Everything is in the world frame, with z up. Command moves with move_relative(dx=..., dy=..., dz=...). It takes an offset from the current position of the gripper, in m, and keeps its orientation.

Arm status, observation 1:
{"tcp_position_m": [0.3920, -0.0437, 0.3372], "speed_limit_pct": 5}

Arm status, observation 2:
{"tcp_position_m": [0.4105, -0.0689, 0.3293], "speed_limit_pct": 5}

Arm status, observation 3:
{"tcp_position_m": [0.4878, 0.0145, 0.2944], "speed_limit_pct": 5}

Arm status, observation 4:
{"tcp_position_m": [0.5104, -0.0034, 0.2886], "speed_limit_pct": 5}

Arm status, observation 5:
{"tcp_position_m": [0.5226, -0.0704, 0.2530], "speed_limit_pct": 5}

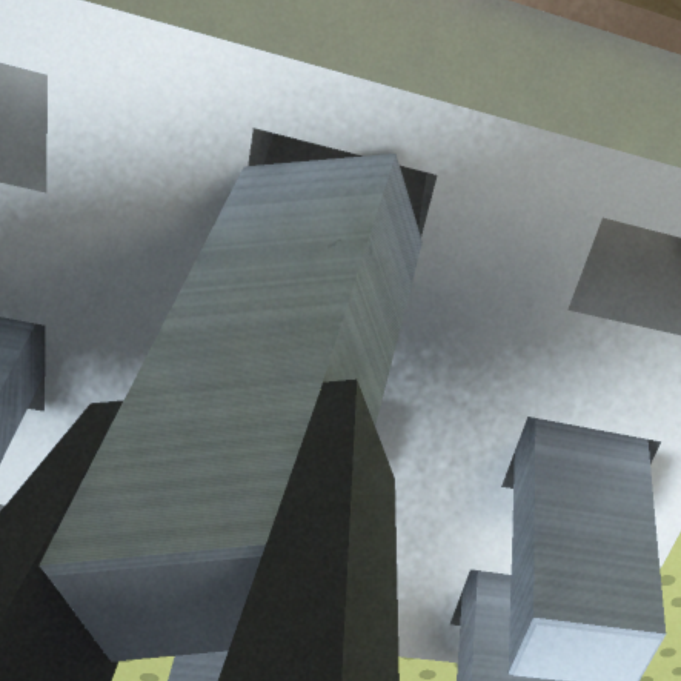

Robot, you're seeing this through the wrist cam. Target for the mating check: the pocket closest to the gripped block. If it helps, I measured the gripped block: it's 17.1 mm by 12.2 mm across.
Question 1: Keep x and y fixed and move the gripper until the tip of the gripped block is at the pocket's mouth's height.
move_relative(dx=0.0000, dy=0.0000, dz=-0.0007)
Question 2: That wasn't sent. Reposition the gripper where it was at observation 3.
move_relative(dx=-0.0348, dy=0.0849, dz=0.0414)
